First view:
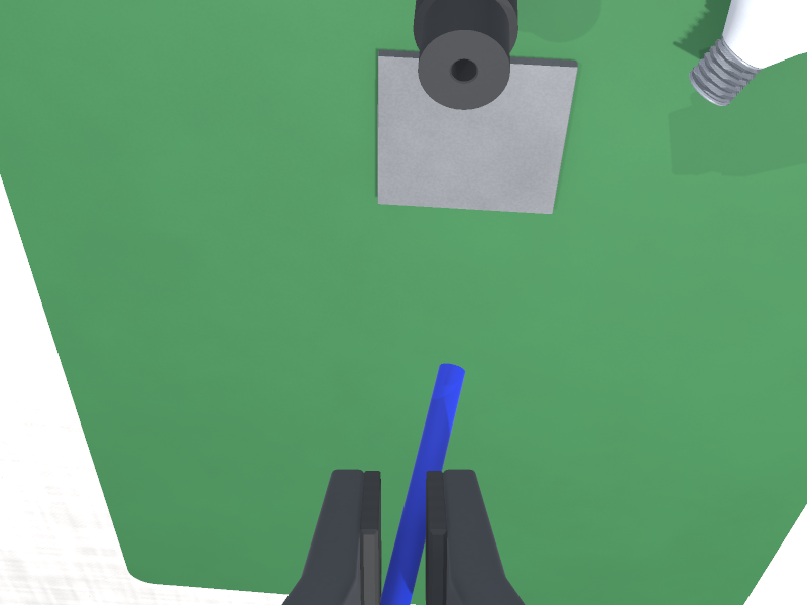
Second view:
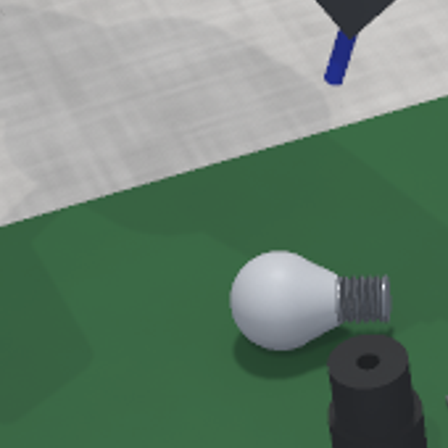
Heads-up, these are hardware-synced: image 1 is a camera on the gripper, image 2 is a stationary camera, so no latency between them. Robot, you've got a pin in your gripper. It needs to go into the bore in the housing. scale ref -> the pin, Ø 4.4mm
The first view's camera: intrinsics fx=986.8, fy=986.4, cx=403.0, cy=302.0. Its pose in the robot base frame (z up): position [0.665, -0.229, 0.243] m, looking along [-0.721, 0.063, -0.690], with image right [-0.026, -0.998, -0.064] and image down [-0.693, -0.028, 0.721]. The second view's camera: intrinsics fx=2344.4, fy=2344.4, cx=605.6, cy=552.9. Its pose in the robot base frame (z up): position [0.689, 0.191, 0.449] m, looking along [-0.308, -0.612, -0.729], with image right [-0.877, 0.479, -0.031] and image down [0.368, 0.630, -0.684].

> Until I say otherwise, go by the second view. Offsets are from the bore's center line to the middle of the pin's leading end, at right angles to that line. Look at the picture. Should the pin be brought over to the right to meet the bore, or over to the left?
left
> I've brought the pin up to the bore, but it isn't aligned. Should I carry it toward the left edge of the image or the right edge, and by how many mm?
The left edge, 1.2 mm
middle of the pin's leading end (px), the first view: (452, 369)
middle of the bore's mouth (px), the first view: (463, 71)
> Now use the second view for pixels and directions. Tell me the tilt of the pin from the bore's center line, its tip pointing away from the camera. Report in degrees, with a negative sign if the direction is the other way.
5
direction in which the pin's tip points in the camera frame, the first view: [0.24, -0.88, 0.42]
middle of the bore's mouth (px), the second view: (367, 361)
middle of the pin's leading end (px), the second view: (333, 79)
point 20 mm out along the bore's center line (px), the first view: (461, 125)
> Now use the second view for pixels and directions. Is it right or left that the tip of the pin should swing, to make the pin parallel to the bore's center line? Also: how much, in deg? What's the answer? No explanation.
right, 20°
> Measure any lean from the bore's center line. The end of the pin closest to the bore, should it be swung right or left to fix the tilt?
It should be swung right.
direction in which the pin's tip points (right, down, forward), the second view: [-0.32, 0.63, 0.71]
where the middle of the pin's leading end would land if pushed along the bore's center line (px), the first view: (463, 75)
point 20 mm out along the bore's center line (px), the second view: (359, 300)
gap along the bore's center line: 84.5 mm
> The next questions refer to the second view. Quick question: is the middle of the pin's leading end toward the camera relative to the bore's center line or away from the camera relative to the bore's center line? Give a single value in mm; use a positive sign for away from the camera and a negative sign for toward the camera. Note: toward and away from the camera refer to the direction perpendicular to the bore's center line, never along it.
0.3
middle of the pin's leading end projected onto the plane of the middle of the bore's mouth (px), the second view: (372, 359)
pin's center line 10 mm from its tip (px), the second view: (344, 44)
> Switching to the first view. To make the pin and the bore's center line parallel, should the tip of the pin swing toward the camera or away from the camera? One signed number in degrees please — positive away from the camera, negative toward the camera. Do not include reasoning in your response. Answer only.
18
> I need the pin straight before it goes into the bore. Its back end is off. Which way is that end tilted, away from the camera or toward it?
Away from the camera.
